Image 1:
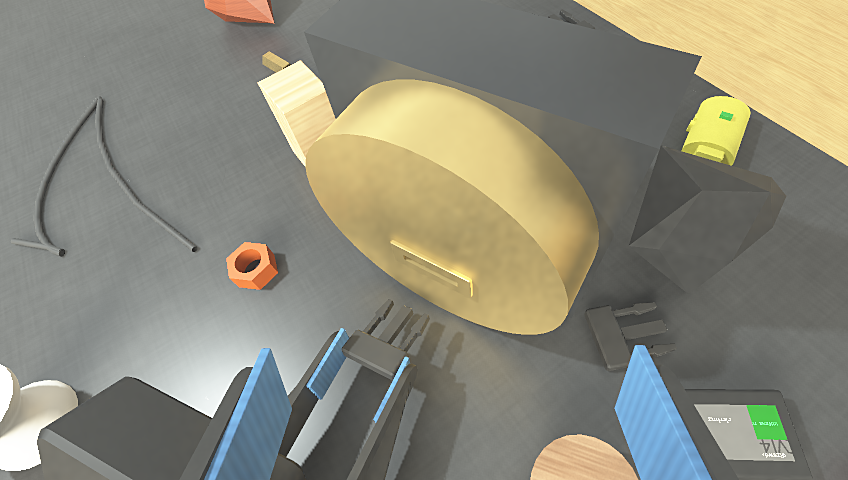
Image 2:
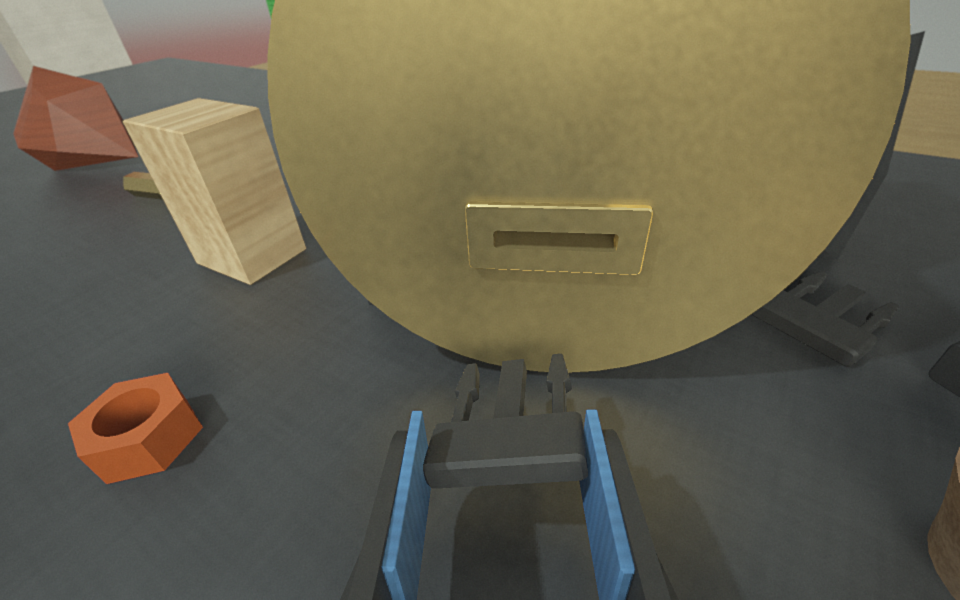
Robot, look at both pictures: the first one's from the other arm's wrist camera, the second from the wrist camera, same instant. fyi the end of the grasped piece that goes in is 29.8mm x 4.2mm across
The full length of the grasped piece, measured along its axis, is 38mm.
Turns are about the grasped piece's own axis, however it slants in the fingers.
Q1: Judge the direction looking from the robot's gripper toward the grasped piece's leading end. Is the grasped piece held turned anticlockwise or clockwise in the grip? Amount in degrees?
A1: Anticlockwise, 11 deg
